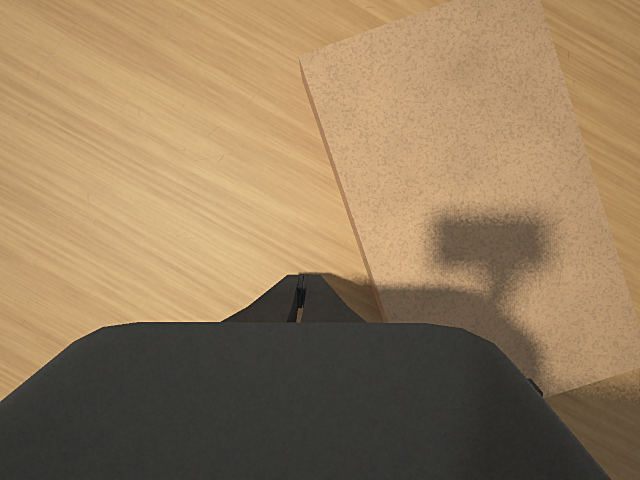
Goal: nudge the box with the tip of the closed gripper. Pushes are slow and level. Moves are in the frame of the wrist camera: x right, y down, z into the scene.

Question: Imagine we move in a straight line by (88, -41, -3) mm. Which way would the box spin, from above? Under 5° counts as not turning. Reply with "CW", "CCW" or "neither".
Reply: neither
